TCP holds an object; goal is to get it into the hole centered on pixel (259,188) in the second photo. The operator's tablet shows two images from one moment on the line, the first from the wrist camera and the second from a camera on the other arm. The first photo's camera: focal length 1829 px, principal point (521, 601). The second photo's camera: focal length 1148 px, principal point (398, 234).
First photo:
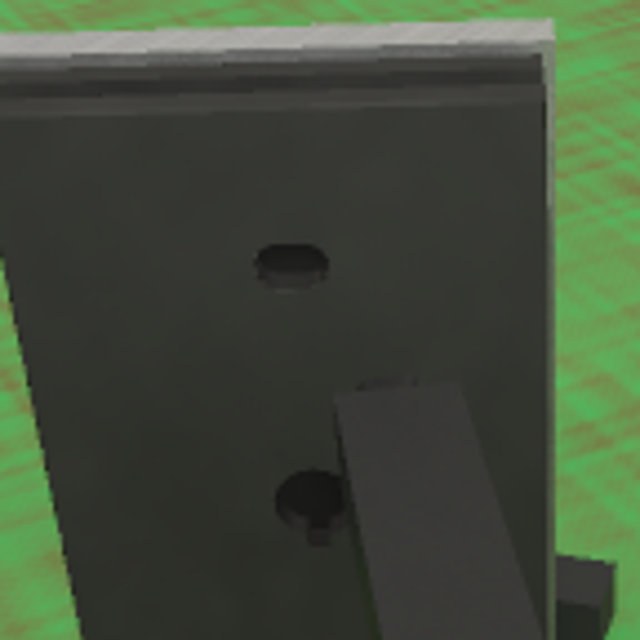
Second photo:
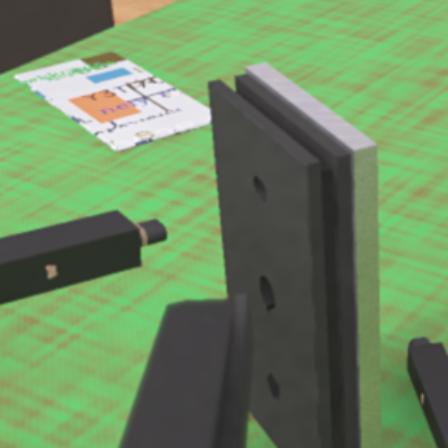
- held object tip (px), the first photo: (388, 396)
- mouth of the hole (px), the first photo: (291, 267)
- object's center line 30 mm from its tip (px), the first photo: (437, 586)
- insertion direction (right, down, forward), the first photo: [-0.04, -0.62, 0.78]
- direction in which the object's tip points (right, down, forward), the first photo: [-0.18, -0.54, 0.82]
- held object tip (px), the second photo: (160, 229)
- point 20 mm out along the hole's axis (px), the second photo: (176, 210)
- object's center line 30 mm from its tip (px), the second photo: (21, 265)
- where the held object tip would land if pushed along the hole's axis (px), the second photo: (278, 198)
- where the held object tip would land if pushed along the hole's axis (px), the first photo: (393, 246)

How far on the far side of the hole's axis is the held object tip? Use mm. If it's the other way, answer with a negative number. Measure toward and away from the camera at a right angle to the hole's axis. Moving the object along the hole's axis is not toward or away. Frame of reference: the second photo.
-9.6

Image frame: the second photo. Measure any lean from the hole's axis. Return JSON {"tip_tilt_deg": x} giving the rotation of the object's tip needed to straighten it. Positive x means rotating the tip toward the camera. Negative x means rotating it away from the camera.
{"tip_tilt_deg": 9}

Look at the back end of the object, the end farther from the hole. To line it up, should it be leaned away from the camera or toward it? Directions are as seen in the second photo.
Away

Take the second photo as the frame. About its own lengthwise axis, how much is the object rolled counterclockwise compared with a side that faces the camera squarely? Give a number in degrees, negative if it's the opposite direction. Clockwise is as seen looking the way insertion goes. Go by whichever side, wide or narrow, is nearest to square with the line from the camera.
-30

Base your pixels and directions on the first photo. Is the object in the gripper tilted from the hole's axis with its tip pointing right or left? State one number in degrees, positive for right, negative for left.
-7

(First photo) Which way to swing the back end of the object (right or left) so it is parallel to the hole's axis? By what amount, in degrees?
left, 7°
